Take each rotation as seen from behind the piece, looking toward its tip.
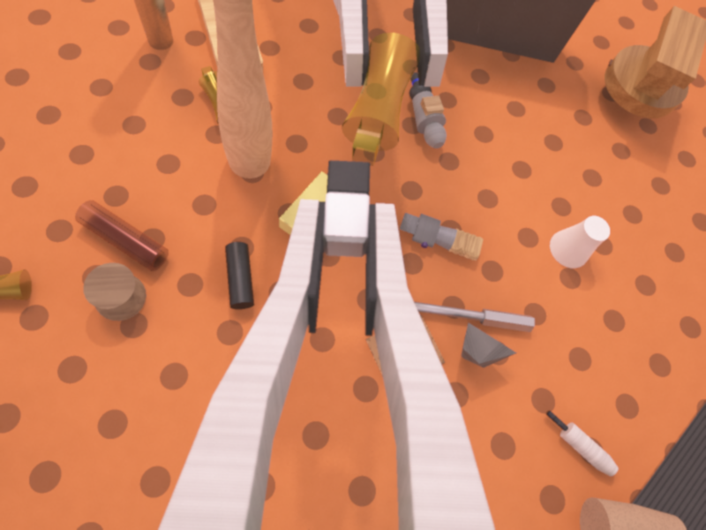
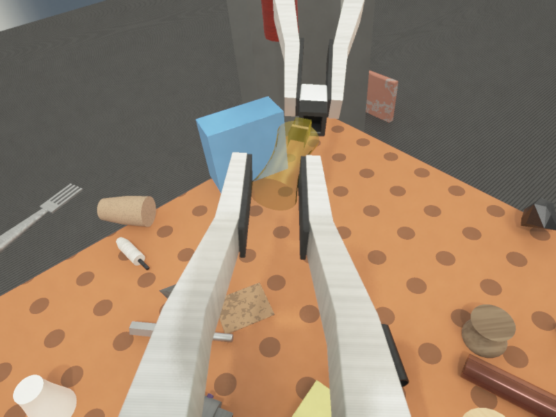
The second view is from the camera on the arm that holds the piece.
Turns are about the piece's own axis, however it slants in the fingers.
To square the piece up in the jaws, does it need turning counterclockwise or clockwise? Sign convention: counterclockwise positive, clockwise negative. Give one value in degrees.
0
